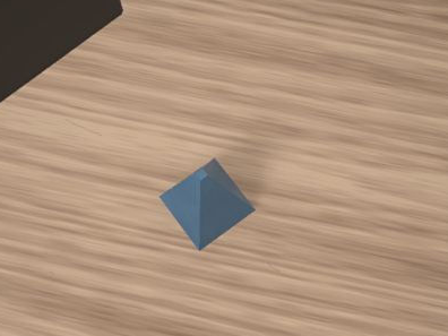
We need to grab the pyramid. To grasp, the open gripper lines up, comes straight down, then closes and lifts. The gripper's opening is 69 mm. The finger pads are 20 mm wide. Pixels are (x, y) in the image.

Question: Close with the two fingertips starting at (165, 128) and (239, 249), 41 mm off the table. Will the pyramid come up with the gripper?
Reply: Yes
